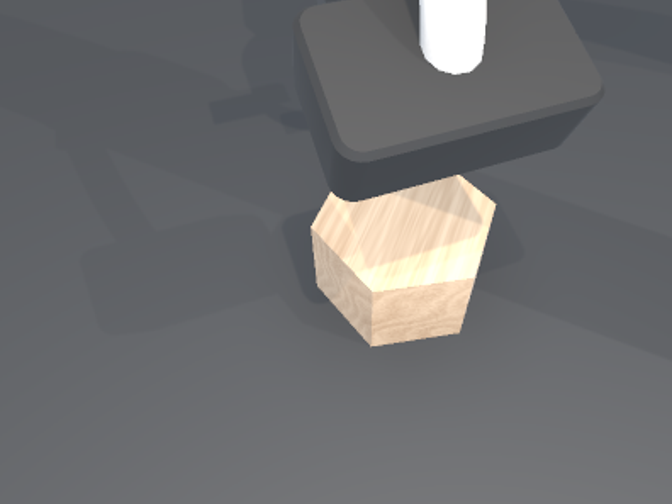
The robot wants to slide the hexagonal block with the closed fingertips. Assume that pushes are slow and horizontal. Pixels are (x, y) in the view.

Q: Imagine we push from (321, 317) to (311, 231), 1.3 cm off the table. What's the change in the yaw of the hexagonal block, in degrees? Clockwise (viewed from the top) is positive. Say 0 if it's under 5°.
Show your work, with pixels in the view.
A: In the view, it goes mostly up.
The center of mass is at (402, 246). Projected to the push's height, it's at (401, 257).
The push's line passes left of the center of mass.
Pushing up, left of the center of mass, turns it clockwise.
Answer: 19
